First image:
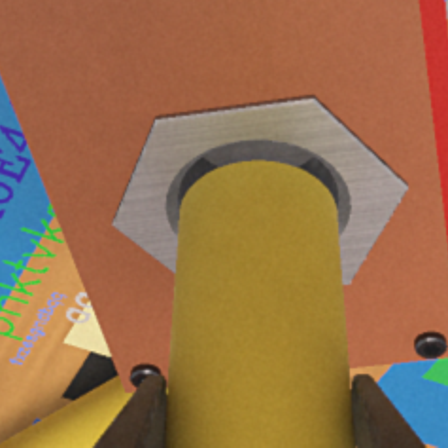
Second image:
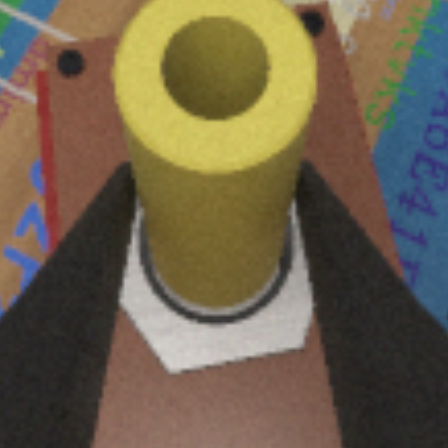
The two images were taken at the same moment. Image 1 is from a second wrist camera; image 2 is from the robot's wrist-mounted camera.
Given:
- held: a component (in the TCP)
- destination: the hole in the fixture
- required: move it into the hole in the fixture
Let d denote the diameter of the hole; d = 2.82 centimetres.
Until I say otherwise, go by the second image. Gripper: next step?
It's lined up and straight, so push it straight in.
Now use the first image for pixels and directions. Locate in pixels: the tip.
(258, 218)
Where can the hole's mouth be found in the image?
(258, 208)
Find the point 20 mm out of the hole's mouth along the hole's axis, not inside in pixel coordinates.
(258, 300)
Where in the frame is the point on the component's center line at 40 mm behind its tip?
(259, 425)
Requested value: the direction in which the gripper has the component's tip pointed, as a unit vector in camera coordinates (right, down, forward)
[0.00, -0.58, 0.81]
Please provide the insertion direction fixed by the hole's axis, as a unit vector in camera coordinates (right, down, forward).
[0.00, -0.58, 0.81]
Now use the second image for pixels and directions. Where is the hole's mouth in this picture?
(216, 238)
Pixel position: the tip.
(216, 235)
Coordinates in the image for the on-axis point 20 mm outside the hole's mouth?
(216, 210)
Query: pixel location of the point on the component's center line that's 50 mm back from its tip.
(215, 153)
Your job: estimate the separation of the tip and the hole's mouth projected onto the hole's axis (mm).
2 mm
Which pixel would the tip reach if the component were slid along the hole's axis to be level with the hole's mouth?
(216, 237)
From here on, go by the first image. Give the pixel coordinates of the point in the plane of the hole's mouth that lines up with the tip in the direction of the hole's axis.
(258, 208)
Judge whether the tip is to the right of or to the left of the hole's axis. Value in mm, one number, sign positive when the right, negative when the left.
0
